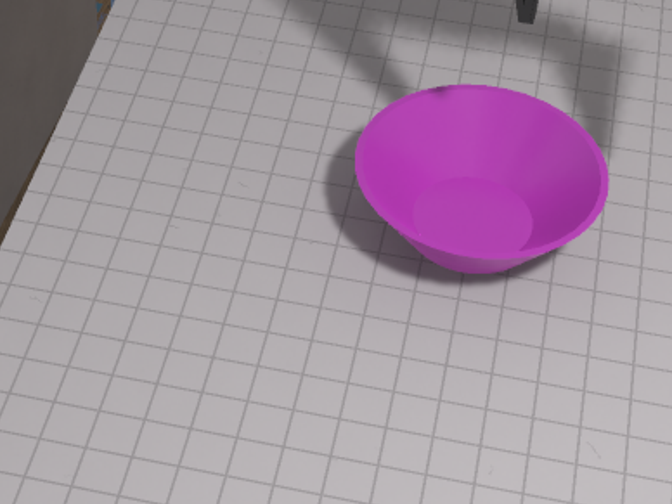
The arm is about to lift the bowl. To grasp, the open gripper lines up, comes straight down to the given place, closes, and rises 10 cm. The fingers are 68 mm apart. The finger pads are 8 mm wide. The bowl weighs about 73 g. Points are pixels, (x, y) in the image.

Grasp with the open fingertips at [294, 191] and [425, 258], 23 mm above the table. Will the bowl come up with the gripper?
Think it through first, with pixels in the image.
Way in: a finger hits the bowl at [427, 239].
Answer: No
